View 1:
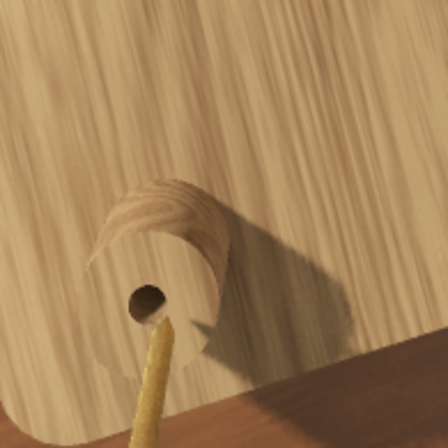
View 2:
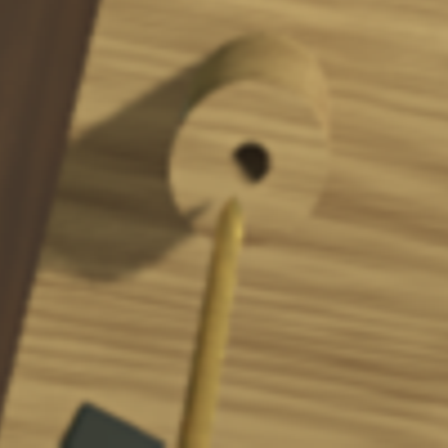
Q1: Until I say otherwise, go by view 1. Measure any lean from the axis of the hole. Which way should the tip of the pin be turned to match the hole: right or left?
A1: Right
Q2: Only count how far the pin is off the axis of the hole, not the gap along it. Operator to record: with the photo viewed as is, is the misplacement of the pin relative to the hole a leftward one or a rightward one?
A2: Rightward
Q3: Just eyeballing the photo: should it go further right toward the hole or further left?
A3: It should go further left.
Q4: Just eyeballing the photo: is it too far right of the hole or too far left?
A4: It's too far right.
